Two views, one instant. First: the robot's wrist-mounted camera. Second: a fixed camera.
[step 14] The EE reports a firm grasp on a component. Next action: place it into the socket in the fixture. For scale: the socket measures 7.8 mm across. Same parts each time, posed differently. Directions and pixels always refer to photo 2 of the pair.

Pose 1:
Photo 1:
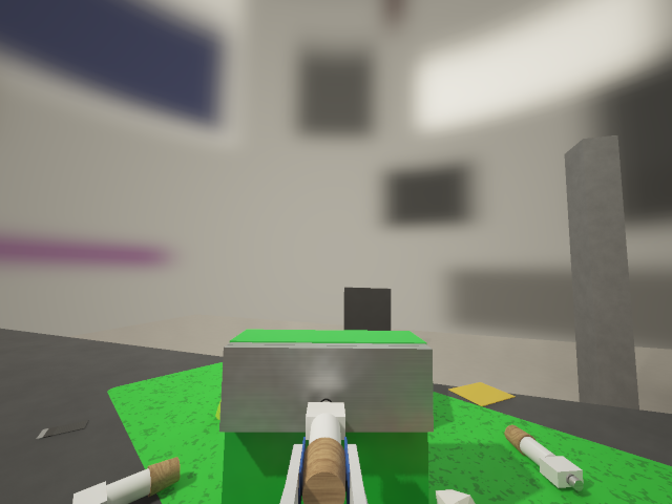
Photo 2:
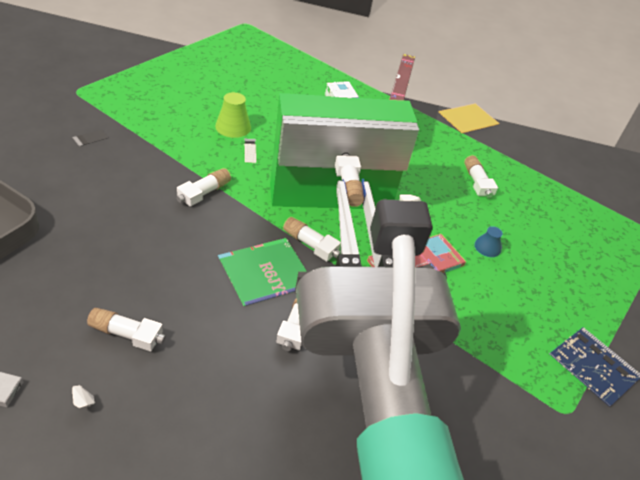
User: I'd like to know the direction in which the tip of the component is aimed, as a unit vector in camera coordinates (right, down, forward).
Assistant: [-0.11, -0.70, 0.70]

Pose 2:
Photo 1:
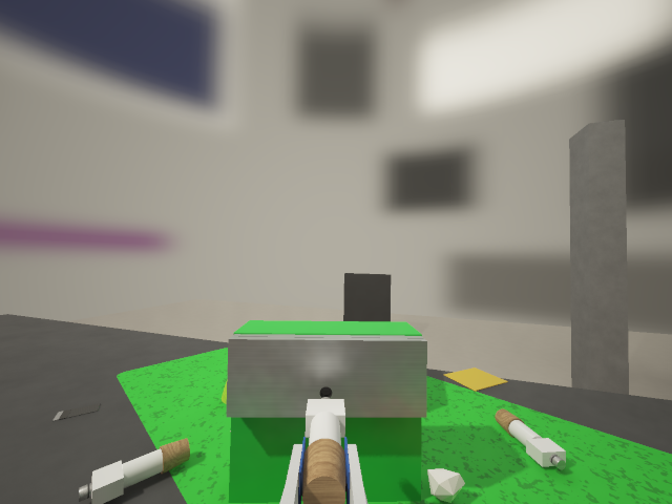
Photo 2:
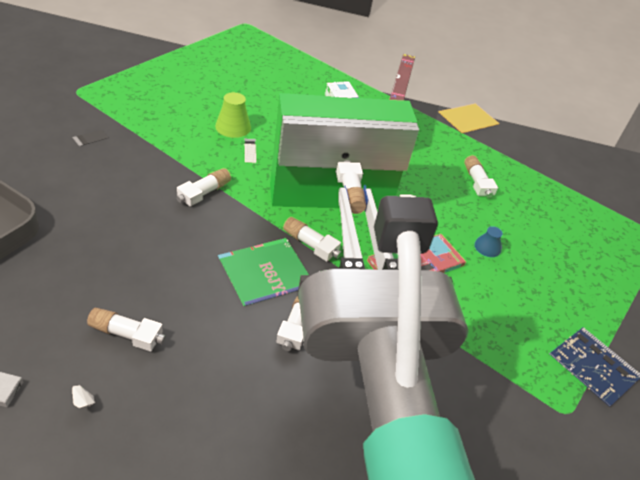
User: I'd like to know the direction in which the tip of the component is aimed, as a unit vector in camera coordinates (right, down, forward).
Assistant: [-0.11, -0.70, 0.70]

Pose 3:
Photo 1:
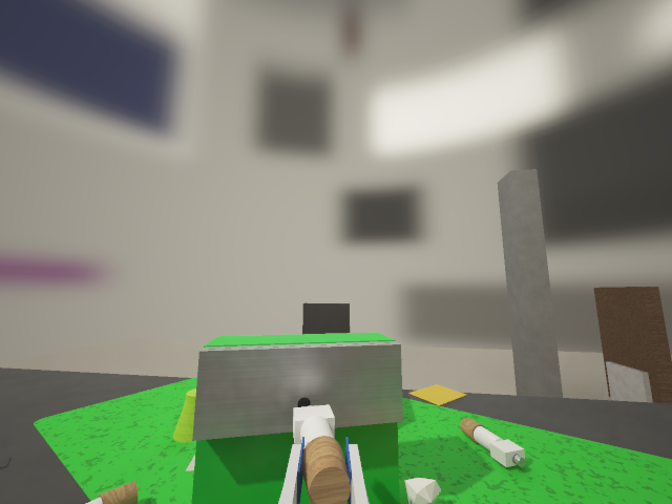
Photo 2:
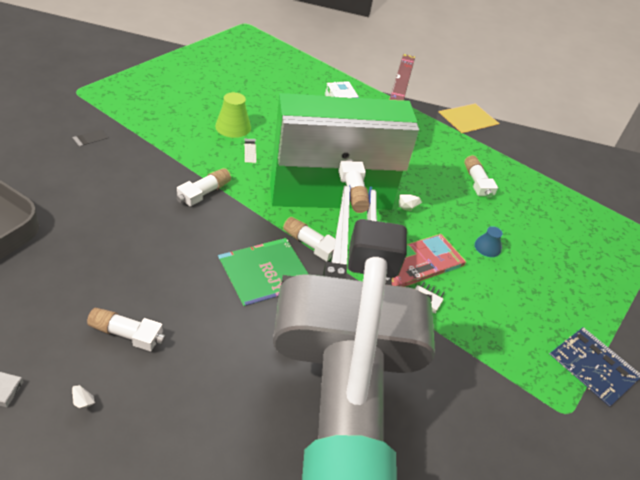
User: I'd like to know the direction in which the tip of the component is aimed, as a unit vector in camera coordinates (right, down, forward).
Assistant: [-0.13, -0.71, 0.69]
